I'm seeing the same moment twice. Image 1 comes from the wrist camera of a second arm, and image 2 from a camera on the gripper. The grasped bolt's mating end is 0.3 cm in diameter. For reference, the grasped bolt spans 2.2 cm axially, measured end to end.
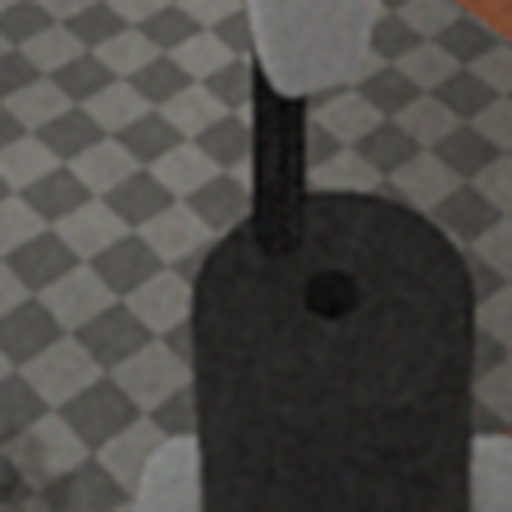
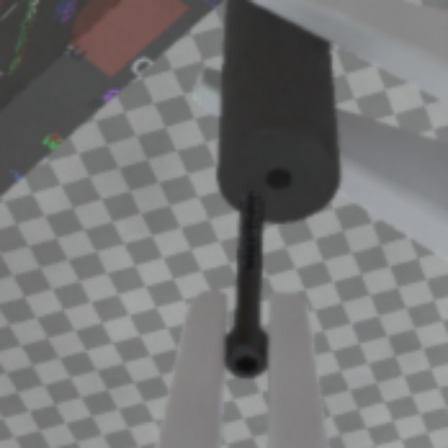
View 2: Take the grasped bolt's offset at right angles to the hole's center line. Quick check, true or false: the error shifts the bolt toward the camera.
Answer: False
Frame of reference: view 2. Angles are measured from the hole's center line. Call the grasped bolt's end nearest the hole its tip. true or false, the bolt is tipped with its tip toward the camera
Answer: false
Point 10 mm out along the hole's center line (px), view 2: (280, 246)
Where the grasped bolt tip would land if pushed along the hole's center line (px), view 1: (278, 259)
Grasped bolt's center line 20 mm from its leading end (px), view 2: (247, 344)
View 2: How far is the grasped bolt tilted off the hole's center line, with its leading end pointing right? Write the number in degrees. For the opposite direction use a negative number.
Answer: 0.8
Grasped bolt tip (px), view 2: (251, 201)
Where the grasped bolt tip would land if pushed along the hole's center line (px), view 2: (251, 190)
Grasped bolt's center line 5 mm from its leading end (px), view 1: (278, 166)
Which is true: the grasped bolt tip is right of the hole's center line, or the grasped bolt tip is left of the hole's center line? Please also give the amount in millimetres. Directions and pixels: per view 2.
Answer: Left, 3.3 mm
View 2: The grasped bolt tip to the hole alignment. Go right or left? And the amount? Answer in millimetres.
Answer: Right, 3.3 mm
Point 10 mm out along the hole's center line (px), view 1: (329, 153)
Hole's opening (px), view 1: (332, 293)
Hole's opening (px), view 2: (278, 179)
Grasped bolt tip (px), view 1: (277, 237)
